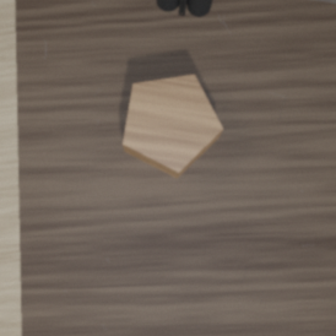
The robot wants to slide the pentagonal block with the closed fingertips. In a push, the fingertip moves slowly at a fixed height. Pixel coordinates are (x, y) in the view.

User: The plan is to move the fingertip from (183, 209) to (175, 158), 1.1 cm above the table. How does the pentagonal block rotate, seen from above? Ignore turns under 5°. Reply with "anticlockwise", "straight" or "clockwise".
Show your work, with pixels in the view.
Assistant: In the view, it goes mostly up.
The center of mass is at (169, 125).
The push's line passes through the center of mass.
Pushing up, through the center of mass, slides it with almost no turn.
Answer: straight
